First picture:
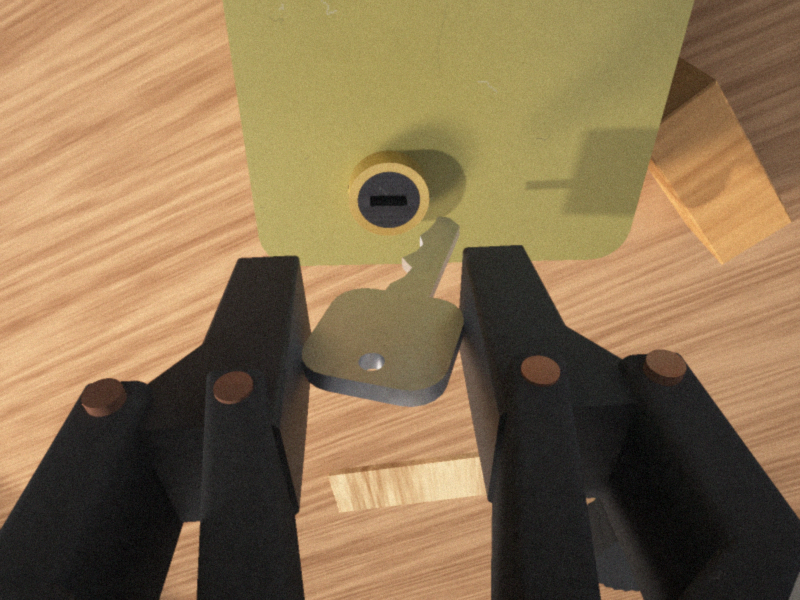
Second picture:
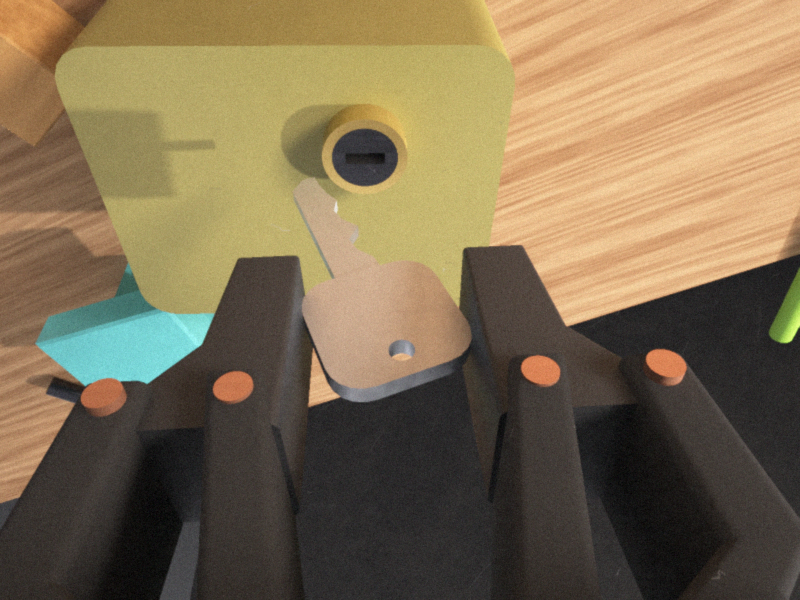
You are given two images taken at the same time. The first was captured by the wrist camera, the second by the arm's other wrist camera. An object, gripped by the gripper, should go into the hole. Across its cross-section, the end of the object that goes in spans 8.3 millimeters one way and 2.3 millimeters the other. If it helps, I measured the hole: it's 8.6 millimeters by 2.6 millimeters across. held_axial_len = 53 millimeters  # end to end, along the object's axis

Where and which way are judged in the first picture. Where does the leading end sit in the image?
[443, 221]
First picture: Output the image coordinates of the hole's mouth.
[388, 200]
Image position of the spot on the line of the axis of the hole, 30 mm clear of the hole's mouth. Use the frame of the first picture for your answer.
[395, 275]
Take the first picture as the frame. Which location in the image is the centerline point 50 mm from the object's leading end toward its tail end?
[368, 376]
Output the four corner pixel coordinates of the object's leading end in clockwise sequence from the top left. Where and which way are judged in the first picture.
[438, 216], [449, 217], [449, 227], [437, 225]
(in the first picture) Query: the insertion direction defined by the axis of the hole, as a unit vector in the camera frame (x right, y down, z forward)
[-0.06, -0.60, 0.80]
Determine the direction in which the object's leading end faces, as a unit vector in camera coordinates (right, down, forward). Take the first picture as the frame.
[0.28, -0.57, 0.77]
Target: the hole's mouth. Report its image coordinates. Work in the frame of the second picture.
[365, 158]
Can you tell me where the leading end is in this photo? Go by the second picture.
[309, 183]
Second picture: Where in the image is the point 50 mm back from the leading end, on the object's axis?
[405, 364]
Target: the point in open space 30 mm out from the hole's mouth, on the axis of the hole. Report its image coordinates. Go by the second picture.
[367, 249]
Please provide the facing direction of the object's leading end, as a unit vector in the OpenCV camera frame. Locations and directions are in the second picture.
[-0.38, -0.66, 0.64]
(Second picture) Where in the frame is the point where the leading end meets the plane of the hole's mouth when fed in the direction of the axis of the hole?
[311, 157]
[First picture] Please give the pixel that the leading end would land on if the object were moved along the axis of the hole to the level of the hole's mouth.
[438, 201]
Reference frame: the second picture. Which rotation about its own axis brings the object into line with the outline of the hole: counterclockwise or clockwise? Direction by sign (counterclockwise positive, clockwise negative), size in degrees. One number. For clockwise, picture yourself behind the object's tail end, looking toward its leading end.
-2
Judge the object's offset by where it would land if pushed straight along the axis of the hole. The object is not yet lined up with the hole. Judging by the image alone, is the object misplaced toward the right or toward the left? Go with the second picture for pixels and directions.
Toward the left
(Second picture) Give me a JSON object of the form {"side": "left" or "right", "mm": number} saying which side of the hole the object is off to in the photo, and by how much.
{"side": "left", "mm": 11.4}
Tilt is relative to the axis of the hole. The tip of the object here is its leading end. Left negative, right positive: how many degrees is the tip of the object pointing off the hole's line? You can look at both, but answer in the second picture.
-20°
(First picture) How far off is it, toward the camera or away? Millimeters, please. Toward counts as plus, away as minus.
-2.2 mm
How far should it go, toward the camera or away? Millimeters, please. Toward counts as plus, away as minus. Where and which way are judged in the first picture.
+2.2 mm
